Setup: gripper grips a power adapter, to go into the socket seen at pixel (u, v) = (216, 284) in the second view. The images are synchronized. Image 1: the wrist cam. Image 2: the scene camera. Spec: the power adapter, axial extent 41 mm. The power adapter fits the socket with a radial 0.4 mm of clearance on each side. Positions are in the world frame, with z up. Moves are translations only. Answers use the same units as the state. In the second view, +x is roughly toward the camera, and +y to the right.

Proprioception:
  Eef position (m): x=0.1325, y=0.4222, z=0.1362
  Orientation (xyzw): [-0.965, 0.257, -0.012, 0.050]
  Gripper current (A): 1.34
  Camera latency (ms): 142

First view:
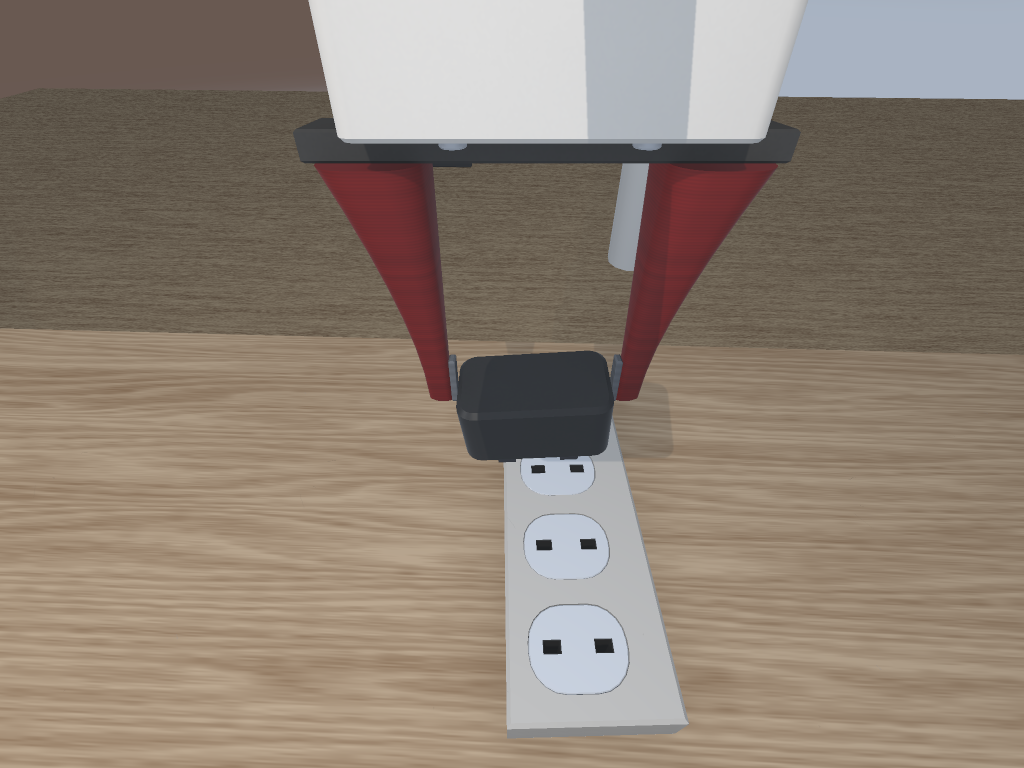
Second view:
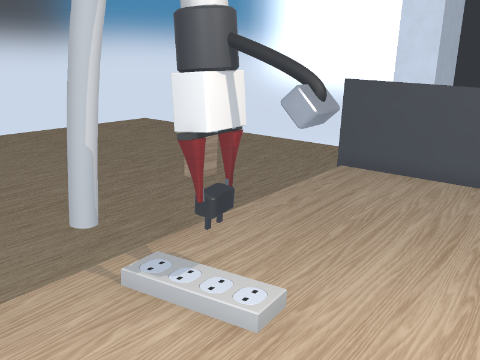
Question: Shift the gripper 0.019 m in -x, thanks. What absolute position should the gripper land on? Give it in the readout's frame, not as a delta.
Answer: x=0.1135, y=0.4222, z=0.1362
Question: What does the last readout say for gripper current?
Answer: 1.34 A
